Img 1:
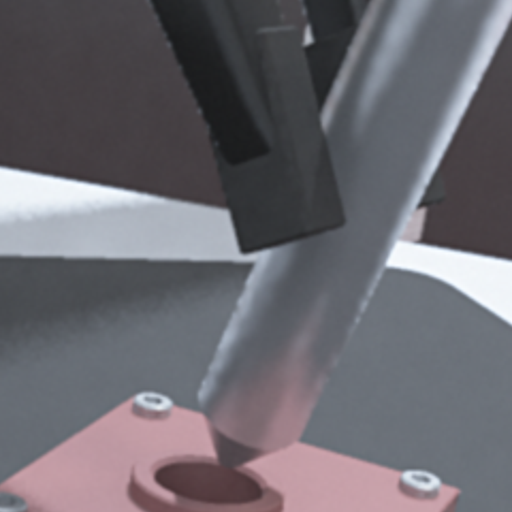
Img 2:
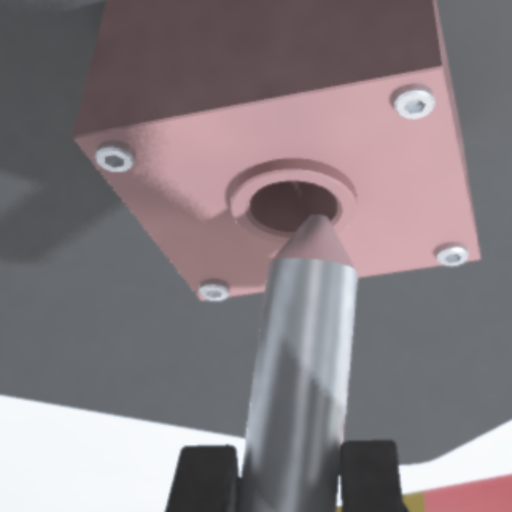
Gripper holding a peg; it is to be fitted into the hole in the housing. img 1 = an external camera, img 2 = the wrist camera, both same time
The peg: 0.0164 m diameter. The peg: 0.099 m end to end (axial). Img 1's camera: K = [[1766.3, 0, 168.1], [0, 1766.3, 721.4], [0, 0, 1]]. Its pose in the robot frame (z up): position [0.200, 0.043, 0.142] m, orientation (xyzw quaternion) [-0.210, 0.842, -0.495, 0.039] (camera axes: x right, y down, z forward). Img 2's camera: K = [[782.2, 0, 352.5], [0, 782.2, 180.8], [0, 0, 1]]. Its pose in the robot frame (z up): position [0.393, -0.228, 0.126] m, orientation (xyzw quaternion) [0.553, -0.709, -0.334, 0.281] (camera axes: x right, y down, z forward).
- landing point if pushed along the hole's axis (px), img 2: [318, 209]
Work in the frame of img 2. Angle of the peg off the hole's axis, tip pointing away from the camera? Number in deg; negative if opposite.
-19.4
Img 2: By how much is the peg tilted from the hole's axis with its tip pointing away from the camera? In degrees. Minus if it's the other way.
-19.4
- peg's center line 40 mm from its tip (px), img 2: [294, 444]
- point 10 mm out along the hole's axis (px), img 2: [292, 255]
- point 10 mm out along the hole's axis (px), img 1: [219, 416]
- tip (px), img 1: [227, 460]
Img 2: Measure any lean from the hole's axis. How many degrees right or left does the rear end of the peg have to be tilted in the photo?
5.8° right.
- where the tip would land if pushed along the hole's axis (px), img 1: [225, 471]
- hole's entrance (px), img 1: [209, 479]
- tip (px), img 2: [318, 217]
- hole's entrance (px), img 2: [293, 210]
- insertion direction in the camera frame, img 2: [-0.03, -0.79, 0.62]
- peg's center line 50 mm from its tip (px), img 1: [358, 183]
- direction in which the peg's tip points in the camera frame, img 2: [0.09, -0.94, 0.33]
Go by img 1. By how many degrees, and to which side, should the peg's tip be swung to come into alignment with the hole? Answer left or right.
12.4 degrees, right
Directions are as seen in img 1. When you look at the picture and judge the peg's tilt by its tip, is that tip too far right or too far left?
The tip is too far left.
